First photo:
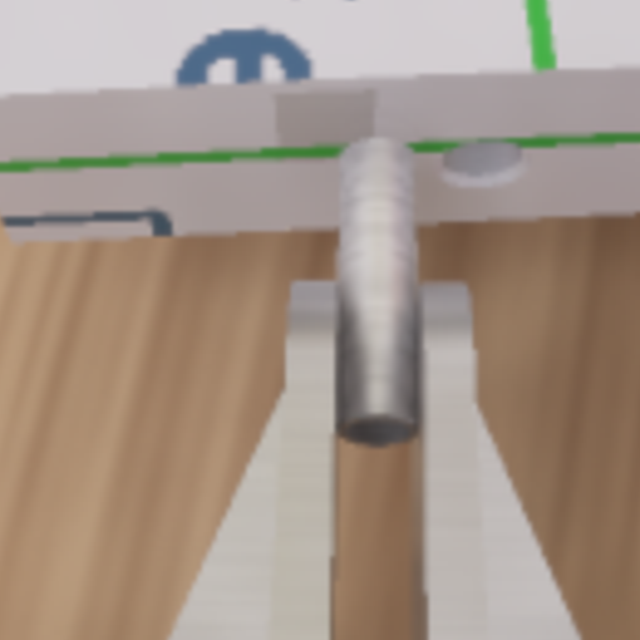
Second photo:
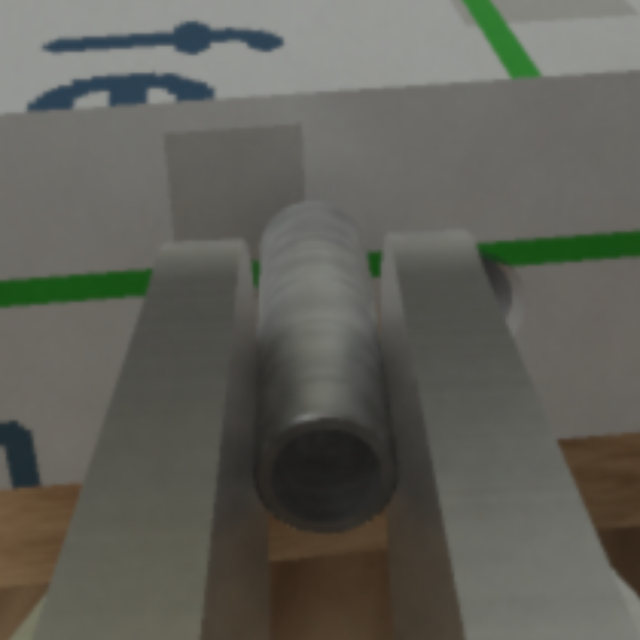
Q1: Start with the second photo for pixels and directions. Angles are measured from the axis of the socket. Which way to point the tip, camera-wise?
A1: Toward the camera.
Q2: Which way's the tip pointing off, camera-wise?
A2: Away from the camera.
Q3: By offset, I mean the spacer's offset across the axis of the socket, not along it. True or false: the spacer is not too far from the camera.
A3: True
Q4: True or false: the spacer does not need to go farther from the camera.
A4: False
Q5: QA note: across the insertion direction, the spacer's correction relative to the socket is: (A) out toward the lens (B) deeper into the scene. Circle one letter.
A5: B
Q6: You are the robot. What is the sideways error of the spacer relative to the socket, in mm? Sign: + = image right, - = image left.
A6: -7.7 mm
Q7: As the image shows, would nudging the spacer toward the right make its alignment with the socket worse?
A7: No
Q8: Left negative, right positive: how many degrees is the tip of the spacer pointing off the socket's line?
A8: 3°
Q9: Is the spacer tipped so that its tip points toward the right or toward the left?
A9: Its tip points toward the right.
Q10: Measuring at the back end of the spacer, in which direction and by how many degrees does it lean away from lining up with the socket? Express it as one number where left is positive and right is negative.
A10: +3°
